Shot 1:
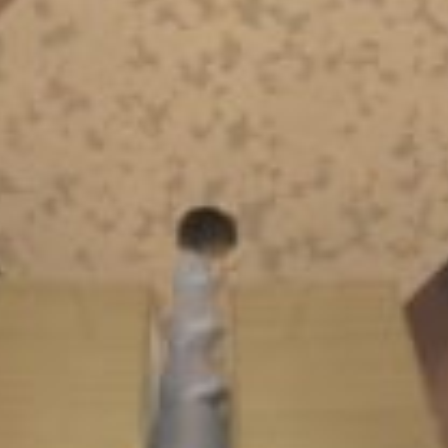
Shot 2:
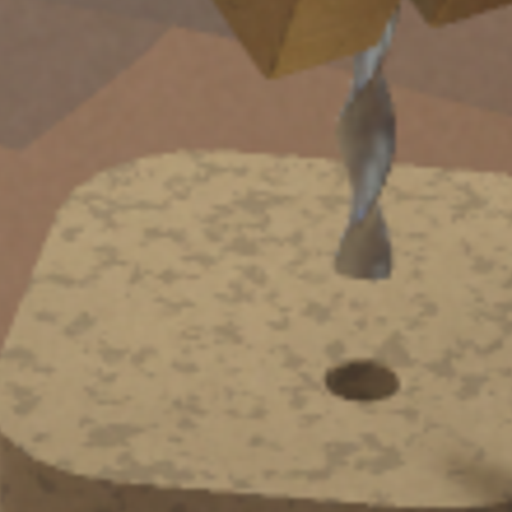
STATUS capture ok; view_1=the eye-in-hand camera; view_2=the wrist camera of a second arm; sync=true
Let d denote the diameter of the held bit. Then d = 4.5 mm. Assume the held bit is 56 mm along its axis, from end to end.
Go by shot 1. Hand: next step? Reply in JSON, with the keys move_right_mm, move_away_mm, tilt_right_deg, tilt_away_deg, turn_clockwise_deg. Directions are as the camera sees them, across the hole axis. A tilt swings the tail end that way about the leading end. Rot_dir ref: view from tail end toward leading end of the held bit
{"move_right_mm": 0.5, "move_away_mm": -0.2, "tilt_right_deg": 0, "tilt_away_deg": 0, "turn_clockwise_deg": 0}
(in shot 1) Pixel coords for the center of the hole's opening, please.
(206, 236)
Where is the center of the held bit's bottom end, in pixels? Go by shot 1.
(200, 271)
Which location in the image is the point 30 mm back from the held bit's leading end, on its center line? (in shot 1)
(192, 423)
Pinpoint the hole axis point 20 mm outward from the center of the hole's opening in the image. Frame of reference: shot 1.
(204, 310)
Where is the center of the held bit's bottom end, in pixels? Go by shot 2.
(362, 273)
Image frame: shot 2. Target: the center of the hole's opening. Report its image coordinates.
(363, 380)
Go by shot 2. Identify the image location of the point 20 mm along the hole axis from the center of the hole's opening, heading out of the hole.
(369, 154)
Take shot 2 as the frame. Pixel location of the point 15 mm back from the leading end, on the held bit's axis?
(366, 98)
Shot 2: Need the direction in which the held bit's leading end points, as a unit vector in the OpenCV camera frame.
[-0.03, 0.85, 0.53]
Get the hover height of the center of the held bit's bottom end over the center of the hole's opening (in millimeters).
10 mm
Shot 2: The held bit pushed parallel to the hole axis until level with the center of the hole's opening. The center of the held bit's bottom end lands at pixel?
(359, 382)
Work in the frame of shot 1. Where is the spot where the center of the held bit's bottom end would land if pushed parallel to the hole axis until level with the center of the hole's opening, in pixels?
(201, 238)
